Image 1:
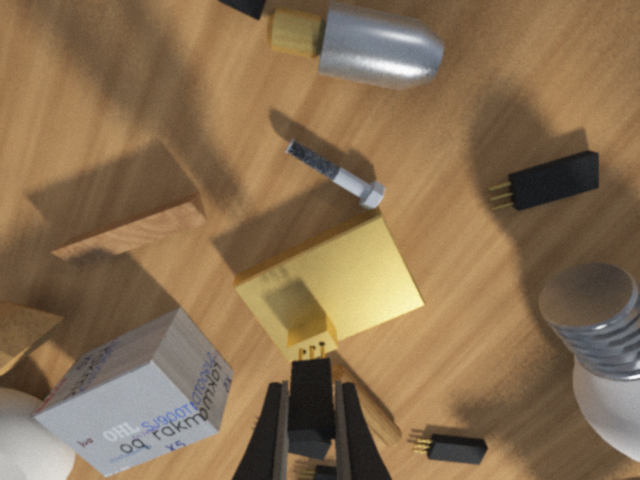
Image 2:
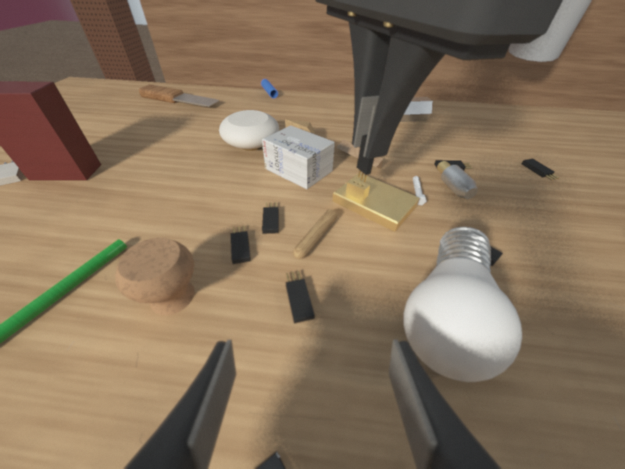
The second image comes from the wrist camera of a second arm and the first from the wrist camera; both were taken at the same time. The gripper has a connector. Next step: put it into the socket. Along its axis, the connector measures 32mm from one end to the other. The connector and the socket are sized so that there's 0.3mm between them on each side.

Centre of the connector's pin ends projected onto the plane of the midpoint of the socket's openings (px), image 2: (361,182)
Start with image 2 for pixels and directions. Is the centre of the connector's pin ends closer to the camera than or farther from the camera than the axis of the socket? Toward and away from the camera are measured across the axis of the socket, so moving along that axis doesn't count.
Farther
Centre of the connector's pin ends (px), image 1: (311,348)
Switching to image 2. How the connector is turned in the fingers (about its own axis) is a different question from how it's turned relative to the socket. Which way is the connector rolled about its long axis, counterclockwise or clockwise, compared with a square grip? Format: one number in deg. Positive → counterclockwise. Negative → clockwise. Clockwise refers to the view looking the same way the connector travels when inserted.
6
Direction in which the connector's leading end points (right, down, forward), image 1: [0.00, -0.38, 0.92]
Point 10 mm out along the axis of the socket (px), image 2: (360,172)
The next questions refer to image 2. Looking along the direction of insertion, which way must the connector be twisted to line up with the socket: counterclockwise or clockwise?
counterclockwise
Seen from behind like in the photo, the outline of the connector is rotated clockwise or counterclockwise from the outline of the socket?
clockwise
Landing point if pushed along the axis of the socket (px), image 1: (311,342)
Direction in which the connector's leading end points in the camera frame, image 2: [-0.06, 0.72, 0.69]
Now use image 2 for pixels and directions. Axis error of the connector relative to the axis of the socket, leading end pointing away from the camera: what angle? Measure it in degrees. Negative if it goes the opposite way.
-2
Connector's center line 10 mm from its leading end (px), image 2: (364,167)
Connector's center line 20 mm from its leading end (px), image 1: (311,396)
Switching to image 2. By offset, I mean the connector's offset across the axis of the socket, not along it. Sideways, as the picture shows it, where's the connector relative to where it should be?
Too far right
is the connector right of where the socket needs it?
yes
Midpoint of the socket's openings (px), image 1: (312,348)
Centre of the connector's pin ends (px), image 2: (361,179)
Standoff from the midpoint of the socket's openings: 3.0 mm
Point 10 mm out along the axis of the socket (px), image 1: (312,370)
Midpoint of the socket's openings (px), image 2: (358,183)
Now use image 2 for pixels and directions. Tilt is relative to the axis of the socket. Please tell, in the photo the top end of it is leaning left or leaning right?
right
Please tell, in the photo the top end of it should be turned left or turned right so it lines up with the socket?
left
